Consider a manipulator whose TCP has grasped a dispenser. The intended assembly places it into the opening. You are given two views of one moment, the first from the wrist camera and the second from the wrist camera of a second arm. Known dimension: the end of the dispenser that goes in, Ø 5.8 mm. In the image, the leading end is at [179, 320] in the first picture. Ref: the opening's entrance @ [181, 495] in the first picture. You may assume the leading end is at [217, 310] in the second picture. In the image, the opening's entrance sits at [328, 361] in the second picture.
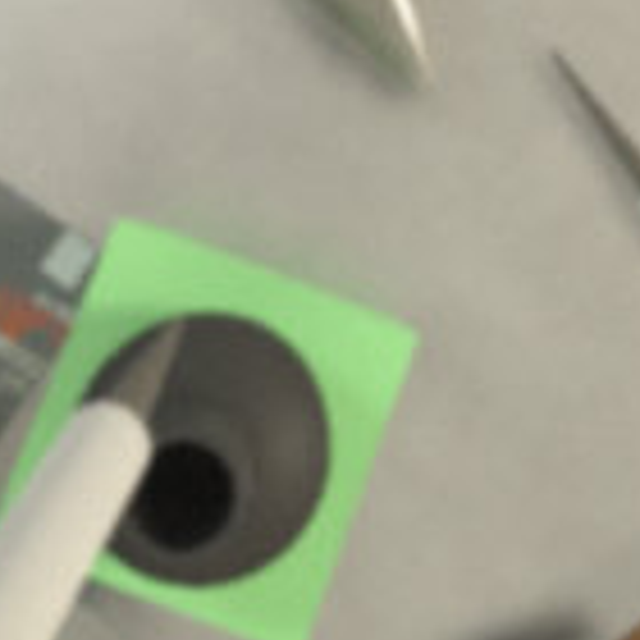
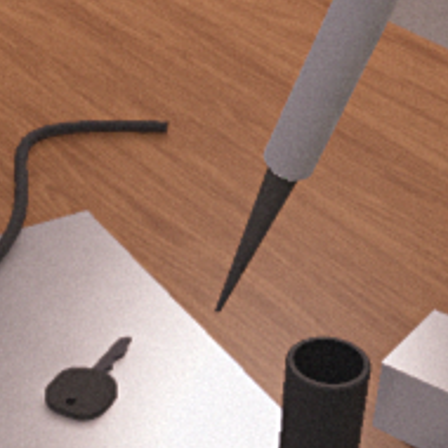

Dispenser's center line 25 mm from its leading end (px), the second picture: [263, 214]

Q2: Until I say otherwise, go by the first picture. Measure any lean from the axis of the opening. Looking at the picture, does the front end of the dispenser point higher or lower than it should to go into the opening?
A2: higher

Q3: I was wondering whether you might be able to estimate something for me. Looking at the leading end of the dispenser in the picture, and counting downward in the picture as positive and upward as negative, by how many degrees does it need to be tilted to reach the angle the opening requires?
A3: +17°
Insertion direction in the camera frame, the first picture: [-0.07, 0.19, 0.98]

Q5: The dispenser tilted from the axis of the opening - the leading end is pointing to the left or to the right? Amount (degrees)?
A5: 8° right

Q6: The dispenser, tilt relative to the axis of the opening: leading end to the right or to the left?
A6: Right
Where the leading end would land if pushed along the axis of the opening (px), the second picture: [215, 352]
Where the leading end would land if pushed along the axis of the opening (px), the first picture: [184, 317]
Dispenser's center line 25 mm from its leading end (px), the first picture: [132, 399]

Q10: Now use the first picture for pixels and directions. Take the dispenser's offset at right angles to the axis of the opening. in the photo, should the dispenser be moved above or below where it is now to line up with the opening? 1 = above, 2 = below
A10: 2

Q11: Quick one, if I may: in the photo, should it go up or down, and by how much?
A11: Down, 21.5 mm
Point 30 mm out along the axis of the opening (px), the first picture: [165, 534]

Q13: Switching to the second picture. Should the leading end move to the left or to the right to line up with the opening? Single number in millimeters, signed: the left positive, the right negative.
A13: -21.4

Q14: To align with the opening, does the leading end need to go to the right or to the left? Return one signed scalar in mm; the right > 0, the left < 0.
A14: 21.4
